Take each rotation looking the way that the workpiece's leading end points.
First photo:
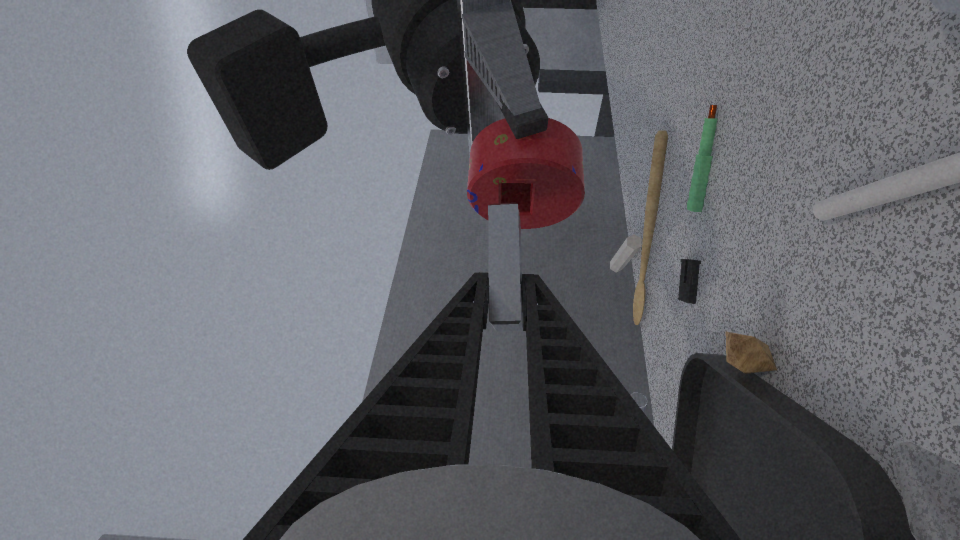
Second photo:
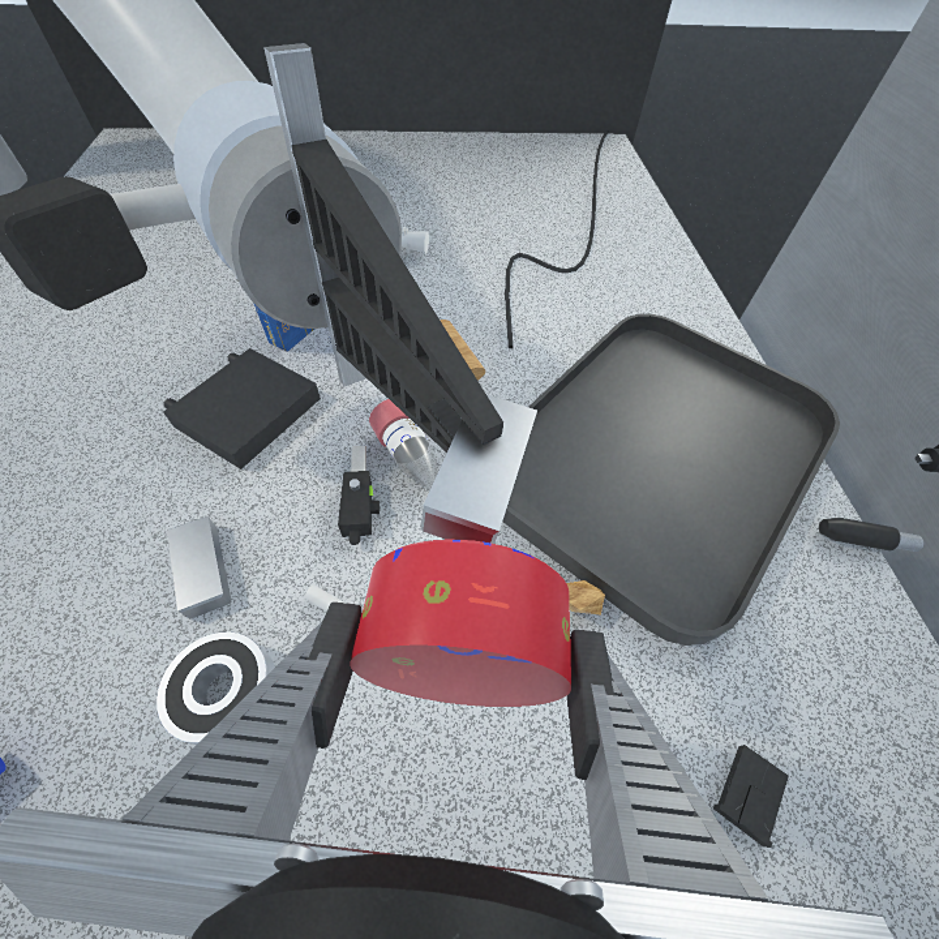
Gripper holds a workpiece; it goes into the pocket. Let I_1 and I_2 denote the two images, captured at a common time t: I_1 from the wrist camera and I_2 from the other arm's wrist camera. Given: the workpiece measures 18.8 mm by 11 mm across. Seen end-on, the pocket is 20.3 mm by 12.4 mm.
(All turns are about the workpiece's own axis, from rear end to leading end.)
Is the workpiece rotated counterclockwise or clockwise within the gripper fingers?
Counterclockwise
